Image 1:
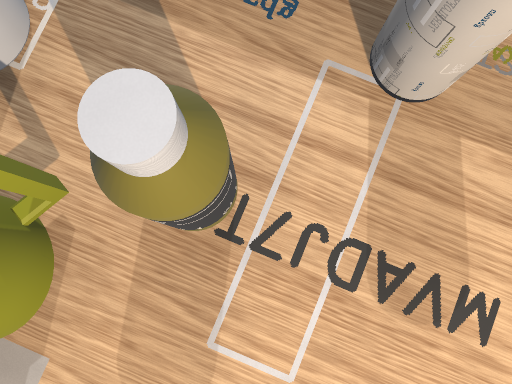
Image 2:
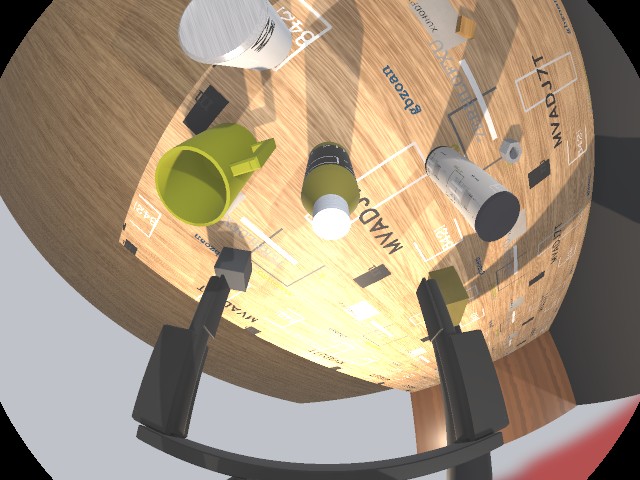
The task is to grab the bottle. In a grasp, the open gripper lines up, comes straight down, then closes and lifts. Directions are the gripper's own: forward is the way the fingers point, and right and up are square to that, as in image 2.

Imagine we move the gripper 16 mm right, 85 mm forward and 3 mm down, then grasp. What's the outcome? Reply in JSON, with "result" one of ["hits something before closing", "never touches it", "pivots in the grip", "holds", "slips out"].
{"result": "holds"}
